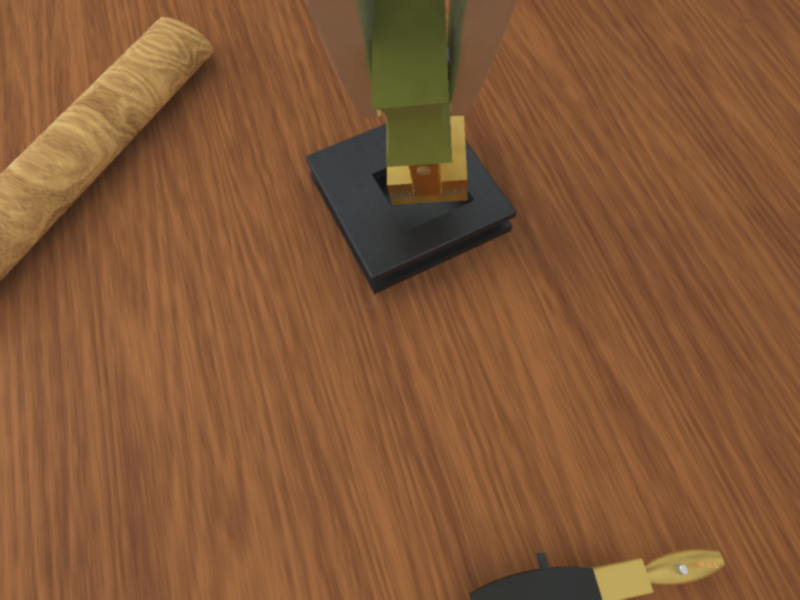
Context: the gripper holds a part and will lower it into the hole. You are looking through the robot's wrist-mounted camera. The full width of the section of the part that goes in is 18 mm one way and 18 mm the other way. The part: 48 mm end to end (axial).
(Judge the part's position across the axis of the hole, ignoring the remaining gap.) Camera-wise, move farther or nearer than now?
Farther

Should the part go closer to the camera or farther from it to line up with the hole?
Farther

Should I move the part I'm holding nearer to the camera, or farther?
I should move it farther.

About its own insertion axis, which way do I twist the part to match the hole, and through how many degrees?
Counterclockwise, through 27 degrees.

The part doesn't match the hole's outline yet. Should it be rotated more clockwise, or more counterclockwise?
It should be rotated more counterclockwise.

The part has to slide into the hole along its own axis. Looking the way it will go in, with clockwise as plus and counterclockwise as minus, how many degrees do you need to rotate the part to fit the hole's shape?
-27°

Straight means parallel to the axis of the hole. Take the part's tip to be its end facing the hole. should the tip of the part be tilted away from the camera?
no

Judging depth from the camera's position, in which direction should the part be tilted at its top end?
Away from the camera's position

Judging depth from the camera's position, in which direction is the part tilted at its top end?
Toward the camera's position

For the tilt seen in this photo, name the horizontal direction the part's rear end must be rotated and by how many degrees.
Right, 5°

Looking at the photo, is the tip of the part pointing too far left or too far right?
It's pointing too far right.

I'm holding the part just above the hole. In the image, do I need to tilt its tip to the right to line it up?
No

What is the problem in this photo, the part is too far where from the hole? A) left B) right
B
